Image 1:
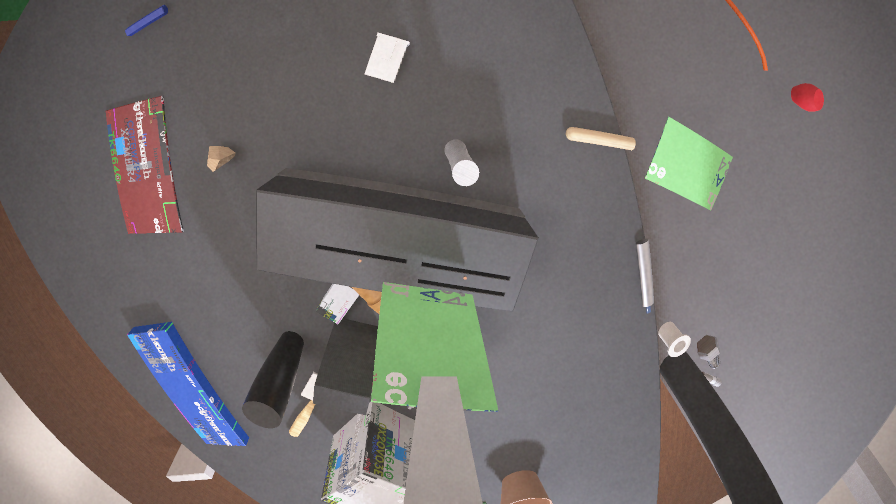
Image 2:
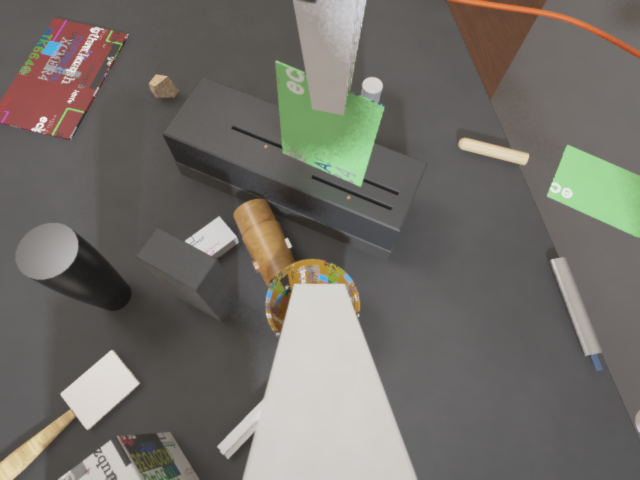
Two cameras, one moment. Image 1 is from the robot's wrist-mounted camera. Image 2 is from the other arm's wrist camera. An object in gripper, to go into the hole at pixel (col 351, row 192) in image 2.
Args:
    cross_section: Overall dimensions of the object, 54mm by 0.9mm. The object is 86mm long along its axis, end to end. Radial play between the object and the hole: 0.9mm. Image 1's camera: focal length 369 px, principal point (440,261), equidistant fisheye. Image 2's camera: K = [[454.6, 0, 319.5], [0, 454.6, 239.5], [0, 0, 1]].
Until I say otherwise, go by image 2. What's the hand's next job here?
Swing the object's back end 4 deg farther from the camera, pivoting on its leading end. Move the object 20 mm right and 8 mm closer to the camera. Then slide it straight in.

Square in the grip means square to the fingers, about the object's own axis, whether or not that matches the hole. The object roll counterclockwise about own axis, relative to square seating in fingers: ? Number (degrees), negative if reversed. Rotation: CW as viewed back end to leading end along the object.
-11

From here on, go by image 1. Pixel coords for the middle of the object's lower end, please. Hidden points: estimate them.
(428,288)

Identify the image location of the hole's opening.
(462,288)

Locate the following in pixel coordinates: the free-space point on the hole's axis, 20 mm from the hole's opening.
(465,306)

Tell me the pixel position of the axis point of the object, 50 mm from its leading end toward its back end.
(432,348)

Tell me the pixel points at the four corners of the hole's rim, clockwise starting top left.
(418,279), (504,292), (503,296), (417,283)

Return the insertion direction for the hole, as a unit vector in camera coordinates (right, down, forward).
[-0.04, -0.46, 0.89]

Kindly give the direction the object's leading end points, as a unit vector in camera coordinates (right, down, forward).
[-0.07, -0.51, 0.86]

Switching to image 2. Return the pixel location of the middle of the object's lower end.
(321,169)

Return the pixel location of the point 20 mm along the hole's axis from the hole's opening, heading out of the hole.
(354,176)

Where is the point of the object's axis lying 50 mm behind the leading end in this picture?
(325,126)

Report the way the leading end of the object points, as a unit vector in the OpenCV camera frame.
[-0.04, 0.30, 0.95]

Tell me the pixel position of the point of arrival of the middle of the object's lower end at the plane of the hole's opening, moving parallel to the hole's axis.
(321,177)

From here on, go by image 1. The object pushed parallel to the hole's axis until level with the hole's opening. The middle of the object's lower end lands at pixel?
(428,280)
